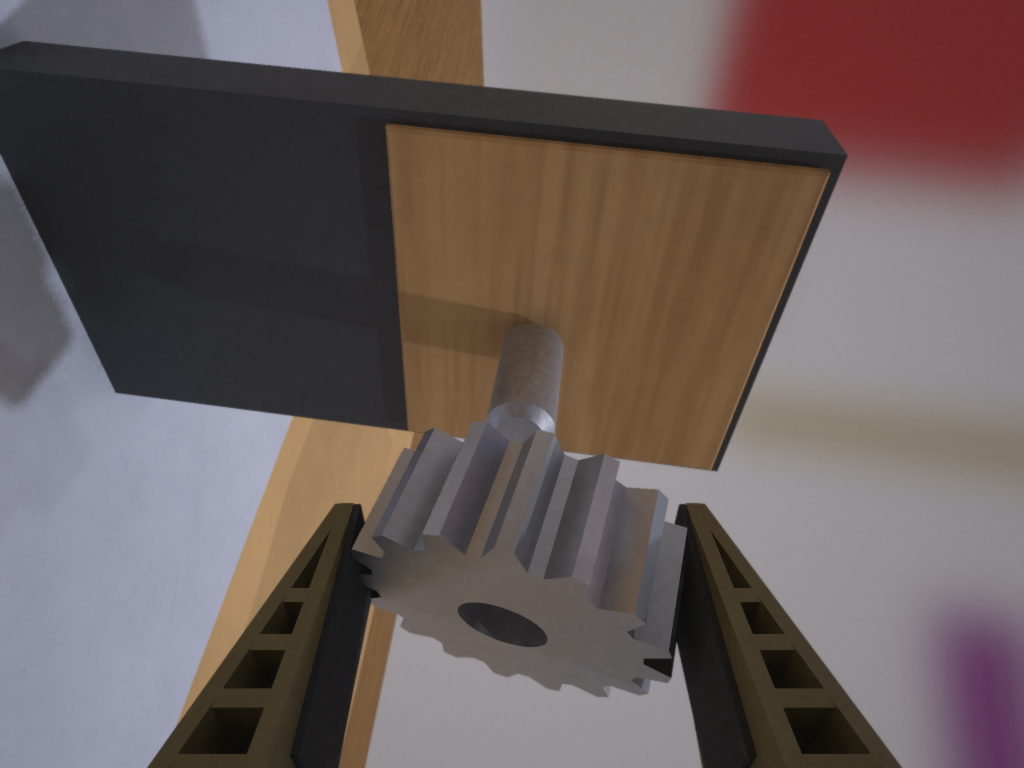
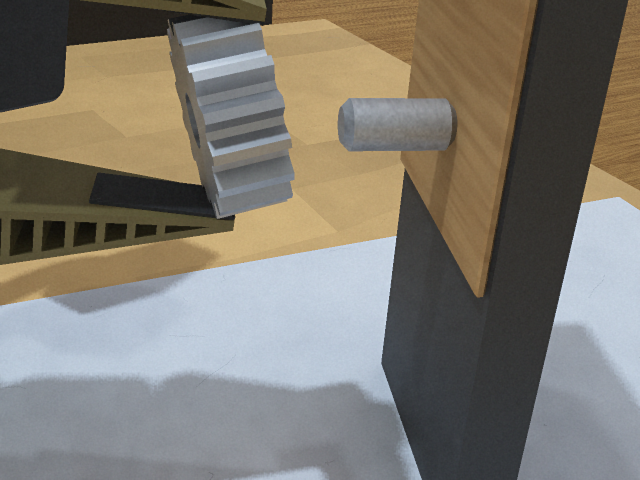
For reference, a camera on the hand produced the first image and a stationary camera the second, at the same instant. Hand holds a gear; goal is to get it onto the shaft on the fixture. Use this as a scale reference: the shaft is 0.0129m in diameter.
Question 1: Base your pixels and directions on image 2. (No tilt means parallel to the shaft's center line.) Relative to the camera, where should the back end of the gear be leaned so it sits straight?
Away from the camera
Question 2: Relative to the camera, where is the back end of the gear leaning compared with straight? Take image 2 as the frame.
Toward the camera
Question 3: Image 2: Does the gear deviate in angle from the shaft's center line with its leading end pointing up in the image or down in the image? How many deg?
up, 12.6°
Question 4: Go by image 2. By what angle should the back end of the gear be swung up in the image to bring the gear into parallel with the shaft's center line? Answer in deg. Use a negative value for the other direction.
12.6
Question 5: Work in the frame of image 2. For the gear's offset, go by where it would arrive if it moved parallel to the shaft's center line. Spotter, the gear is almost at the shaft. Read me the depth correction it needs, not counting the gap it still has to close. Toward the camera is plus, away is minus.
-1 mm
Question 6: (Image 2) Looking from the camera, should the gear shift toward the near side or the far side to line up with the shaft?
Far side
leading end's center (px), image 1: (536,519)
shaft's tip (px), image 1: (519,435)
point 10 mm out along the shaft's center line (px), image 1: (512,477)
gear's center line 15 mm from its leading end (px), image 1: (507,609)
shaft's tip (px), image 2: (341,124)
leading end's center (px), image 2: (264,104)
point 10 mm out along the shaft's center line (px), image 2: (300,125)
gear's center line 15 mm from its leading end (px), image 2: (202,118)
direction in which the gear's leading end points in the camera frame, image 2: [0.95, -0.25, 0.20]
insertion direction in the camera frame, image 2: [0.99, -0.02, 0.17]
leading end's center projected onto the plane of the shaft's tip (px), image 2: (341,104)
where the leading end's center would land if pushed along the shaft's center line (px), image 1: (546,434)
